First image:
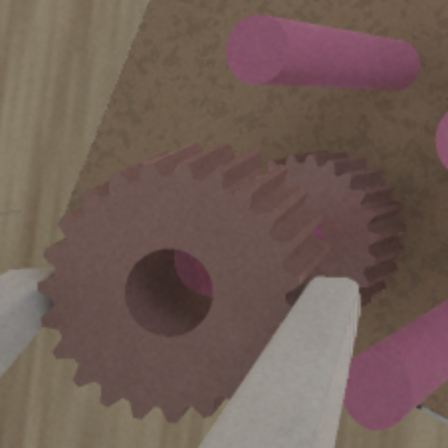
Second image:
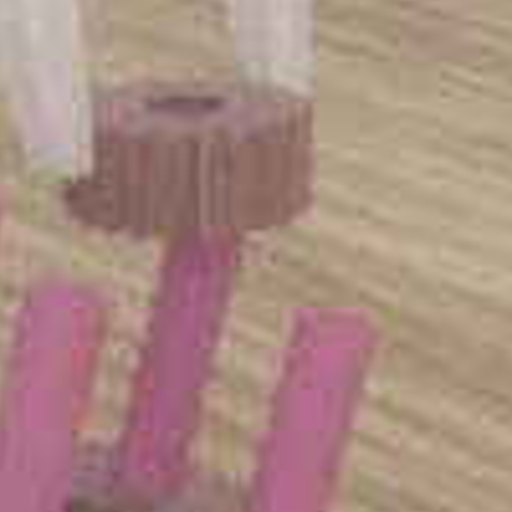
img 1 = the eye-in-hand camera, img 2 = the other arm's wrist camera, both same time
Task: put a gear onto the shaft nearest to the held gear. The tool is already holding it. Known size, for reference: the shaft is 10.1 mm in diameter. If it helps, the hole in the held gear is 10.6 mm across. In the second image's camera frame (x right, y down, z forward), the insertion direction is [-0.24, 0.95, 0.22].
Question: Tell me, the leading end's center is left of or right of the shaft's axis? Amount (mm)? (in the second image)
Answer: Left, 3 mm
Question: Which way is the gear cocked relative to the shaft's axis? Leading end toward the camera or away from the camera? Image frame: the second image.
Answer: Away
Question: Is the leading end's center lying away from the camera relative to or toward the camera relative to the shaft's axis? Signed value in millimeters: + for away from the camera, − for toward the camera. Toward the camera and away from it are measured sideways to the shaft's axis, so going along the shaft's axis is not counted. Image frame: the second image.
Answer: -11
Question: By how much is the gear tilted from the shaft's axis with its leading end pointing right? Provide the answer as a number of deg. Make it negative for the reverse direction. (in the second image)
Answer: 15
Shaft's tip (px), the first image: (165, 279)
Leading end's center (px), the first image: (213, 257)
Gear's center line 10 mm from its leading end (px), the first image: (180, 283)
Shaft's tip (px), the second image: (209, 229)
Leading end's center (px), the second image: (187, 205)
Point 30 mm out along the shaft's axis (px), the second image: (265, 7)
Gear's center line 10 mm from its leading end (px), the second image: (185, 128)
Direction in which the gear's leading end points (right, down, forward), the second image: [0.02, 0.96, 0.29]
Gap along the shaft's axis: 5 mm
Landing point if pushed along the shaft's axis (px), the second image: (178, 240)
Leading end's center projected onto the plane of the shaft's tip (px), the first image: (233, 251)
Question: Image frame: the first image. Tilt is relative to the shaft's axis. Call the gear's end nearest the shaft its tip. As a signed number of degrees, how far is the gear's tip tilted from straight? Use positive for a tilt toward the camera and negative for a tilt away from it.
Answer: -10°
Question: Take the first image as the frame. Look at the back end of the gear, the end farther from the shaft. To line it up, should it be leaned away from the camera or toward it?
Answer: Away
